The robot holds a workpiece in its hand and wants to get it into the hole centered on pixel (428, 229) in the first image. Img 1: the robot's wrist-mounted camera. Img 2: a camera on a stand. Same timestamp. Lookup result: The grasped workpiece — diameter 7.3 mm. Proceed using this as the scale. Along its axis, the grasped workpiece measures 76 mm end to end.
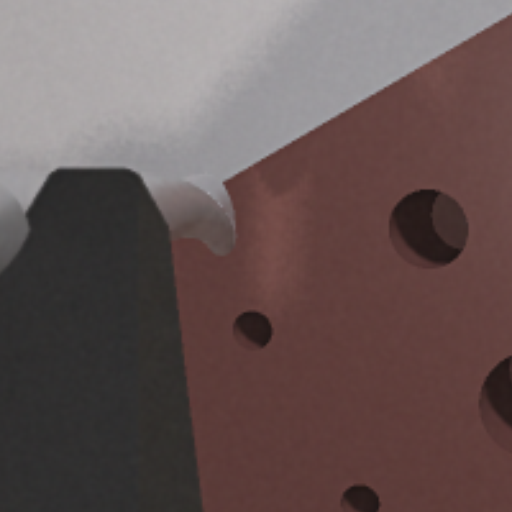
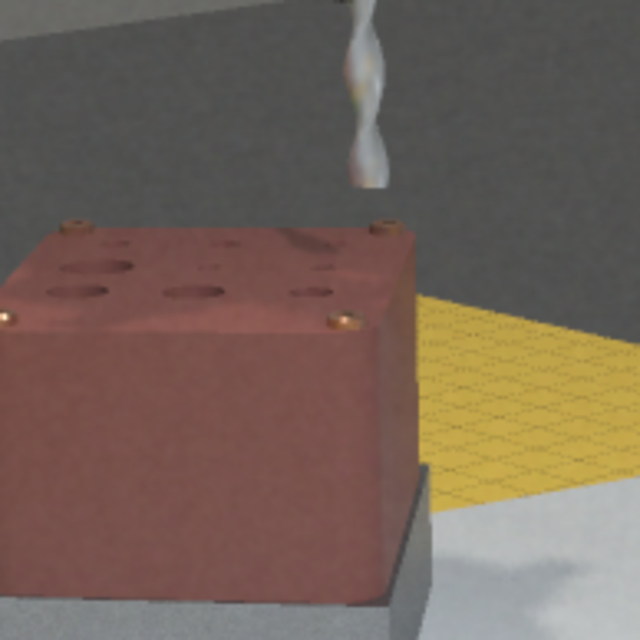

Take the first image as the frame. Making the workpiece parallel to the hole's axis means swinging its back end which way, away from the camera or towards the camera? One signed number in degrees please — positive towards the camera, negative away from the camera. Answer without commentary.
-5.7
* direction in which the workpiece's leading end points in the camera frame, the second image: [0.07, 0.96, 0.27]
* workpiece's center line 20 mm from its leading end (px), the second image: (364, 77)
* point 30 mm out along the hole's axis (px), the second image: (307, 126)
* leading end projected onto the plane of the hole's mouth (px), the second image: (370, 279)
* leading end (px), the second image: (368, 185)
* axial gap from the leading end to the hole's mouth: 17.3 mm
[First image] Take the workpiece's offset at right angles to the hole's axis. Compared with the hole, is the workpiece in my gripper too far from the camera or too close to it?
It's too far from the camera.
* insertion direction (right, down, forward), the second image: [0.04, 0.98, 0.18]
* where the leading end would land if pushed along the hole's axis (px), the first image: (285, 202)
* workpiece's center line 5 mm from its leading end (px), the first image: (195, 216)
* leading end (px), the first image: (214, 214)
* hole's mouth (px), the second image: (311, 292)
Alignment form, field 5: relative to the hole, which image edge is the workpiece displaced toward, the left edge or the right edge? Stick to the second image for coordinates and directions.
Right edge
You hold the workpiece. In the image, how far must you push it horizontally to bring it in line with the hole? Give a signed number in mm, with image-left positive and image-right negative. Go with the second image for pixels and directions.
+10.7 mm
